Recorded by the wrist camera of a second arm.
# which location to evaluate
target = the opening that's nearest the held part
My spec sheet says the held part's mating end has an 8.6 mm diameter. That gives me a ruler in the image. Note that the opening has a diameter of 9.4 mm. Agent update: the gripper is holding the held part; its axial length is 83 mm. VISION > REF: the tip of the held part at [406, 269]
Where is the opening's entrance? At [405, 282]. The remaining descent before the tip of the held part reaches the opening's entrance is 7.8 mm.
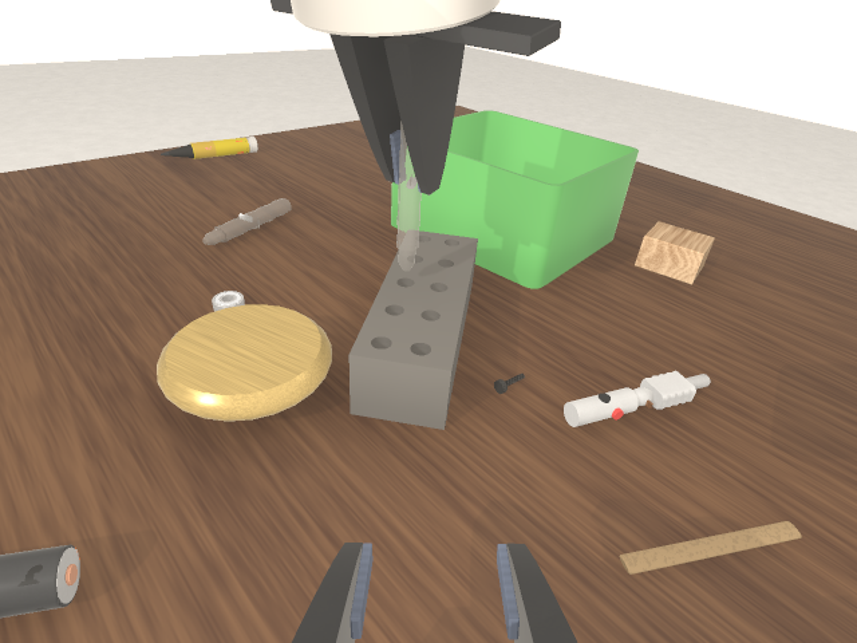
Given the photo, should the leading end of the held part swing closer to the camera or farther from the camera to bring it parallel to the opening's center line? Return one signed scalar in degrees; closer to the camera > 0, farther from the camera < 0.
0.0
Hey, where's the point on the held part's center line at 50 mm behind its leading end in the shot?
[410, 177]
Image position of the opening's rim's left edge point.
[396, 282]
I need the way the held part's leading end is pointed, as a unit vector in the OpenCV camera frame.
[-0.07, 0.82, 0.57]
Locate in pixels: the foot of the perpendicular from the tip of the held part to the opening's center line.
[406, 269]
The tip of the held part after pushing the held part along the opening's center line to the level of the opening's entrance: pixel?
[405, 282]
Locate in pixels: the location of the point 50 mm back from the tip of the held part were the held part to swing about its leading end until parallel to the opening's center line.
[410, 177]
